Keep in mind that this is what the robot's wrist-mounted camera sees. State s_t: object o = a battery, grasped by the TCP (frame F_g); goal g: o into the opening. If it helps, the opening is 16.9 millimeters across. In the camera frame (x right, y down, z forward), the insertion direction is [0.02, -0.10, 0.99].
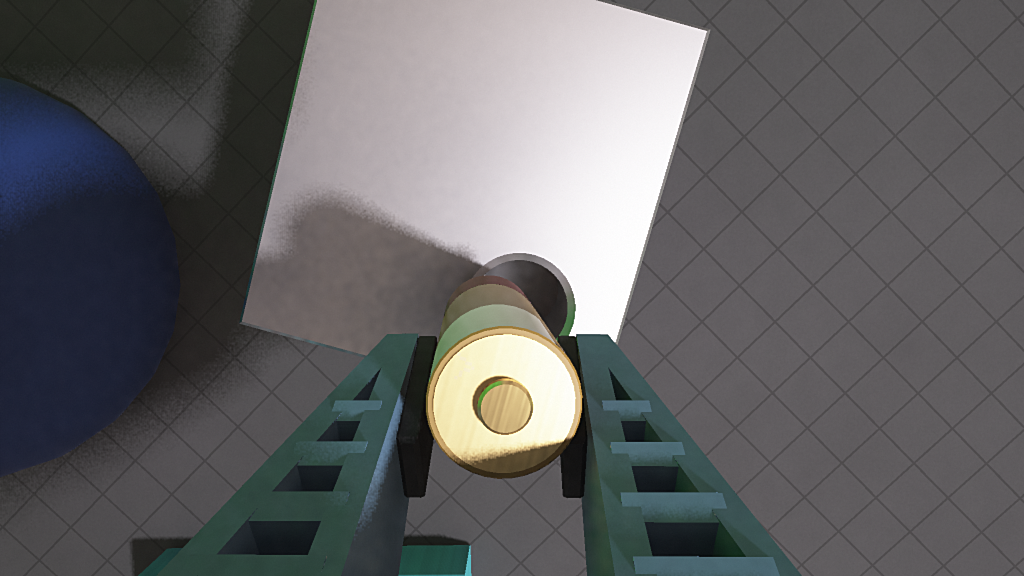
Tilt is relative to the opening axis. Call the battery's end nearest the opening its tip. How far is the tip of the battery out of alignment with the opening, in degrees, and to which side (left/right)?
4.8 degrees, left
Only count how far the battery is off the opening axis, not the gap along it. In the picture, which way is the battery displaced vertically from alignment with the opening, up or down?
Down
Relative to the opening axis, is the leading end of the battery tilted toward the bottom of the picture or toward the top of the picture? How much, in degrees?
0.6° up
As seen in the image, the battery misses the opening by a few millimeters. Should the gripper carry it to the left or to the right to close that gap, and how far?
To the right, 5 mm
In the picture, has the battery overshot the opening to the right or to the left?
It has overshot to the left.
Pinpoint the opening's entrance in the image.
x=519, y=309
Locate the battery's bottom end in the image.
x=488, y=318
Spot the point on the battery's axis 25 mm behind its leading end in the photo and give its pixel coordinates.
x=494, y=349
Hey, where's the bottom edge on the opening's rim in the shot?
x=519, y=357
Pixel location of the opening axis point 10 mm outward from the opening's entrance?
x=518, y=317
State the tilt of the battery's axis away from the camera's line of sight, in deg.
9.1
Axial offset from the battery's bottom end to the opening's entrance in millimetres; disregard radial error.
Hard to tell from nearly end-on: about 0 to 9 mm. A side view would settle it.
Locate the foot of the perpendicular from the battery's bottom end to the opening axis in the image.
x=519, y=314
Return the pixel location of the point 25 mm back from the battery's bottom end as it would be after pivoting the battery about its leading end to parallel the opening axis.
x=477, y=347
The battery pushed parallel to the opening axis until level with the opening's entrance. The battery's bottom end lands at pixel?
x=490, y=312
